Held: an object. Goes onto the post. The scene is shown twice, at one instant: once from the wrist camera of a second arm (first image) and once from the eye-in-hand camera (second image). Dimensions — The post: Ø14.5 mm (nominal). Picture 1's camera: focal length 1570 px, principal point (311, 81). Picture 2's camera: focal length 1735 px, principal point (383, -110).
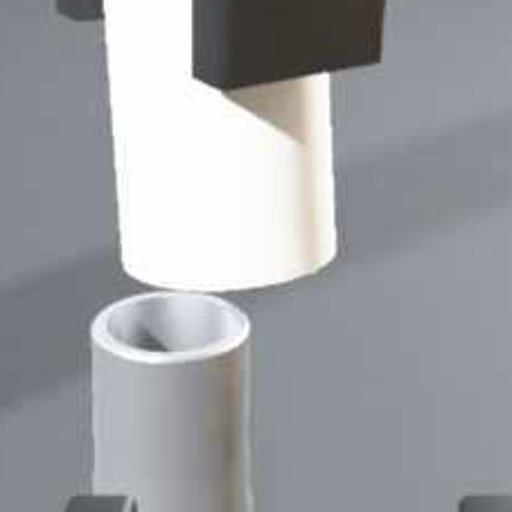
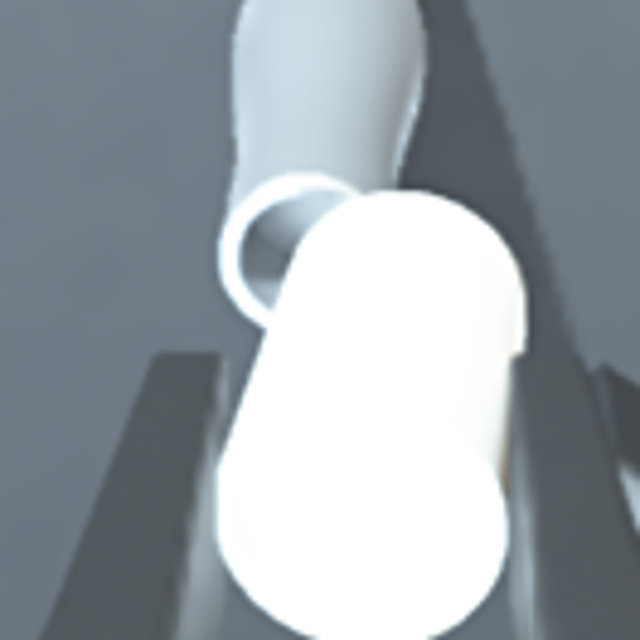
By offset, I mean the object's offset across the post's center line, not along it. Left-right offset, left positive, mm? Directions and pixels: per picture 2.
-8 mm

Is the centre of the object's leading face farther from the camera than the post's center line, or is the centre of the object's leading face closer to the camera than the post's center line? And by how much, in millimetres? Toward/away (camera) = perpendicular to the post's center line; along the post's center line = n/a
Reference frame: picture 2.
Closer, 2 mm

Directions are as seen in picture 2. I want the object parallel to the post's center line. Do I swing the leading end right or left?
Left

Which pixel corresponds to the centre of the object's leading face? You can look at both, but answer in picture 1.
(229, 257)

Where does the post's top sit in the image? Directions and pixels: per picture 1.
(170, 323)

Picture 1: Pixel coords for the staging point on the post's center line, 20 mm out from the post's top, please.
(168, 117)

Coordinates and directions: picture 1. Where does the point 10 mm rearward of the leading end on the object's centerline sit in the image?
(223, 145)

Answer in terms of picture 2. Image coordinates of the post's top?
(306, 259)

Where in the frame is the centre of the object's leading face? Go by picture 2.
(406, 301)

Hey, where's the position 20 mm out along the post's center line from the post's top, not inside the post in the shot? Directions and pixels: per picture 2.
(292, 394)

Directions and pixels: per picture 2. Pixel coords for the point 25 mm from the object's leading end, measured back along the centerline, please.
(362, 498)

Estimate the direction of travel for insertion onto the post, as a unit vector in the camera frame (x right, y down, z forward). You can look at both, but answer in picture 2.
[0.01, -0.28, 0.96]

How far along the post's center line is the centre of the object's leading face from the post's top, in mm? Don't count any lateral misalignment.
9 mm

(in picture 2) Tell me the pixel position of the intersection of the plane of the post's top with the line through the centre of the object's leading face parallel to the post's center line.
(406, 245)

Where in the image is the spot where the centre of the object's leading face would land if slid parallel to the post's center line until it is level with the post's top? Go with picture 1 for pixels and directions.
(229, 354)

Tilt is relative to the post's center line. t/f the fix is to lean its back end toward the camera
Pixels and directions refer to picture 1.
true

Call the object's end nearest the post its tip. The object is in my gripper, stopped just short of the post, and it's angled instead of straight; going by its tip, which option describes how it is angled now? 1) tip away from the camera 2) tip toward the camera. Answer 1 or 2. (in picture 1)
2

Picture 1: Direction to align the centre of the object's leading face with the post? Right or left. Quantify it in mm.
Left, 5 mm

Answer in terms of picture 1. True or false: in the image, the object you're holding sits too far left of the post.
False
